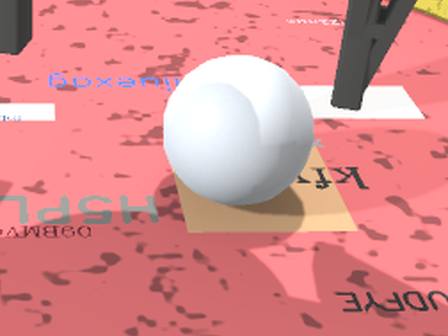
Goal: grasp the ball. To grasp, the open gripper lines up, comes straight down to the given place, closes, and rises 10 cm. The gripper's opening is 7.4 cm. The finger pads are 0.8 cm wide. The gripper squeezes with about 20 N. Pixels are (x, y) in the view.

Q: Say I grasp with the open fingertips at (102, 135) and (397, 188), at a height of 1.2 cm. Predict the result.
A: It's held firmly, and lifts cleanly.
